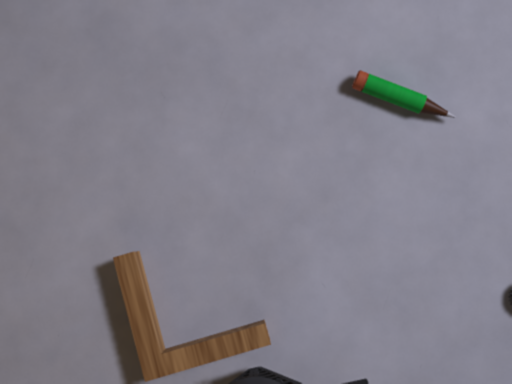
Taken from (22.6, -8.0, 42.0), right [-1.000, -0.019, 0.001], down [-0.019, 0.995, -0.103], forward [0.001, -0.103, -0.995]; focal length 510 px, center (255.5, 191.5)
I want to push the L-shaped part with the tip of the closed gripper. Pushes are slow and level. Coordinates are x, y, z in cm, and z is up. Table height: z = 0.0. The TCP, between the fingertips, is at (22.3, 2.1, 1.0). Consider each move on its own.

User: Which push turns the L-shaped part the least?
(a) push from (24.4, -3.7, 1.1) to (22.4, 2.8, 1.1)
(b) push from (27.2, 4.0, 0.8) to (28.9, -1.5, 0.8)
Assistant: (b)

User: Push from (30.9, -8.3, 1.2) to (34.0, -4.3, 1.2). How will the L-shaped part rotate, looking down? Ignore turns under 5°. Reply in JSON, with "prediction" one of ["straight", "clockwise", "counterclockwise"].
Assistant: {"prediction": "counterclockwise"}

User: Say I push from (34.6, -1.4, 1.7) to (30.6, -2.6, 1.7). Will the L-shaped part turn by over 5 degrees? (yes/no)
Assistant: yes

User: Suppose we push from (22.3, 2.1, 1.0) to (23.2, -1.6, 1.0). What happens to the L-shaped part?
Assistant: It slides, and turns counterclockwise by about 15° (seen from above).

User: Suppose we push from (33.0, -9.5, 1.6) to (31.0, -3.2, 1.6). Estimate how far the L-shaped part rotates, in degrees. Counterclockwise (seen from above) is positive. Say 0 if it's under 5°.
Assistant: 9

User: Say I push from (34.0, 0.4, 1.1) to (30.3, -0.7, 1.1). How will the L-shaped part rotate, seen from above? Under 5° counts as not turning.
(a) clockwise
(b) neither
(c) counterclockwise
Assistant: b

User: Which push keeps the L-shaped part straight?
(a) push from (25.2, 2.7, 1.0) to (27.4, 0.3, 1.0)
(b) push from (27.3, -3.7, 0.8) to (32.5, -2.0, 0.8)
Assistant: (a)

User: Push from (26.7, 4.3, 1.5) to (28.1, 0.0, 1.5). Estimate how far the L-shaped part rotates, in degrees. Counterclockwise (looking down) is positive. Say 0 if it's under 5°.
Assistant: 0
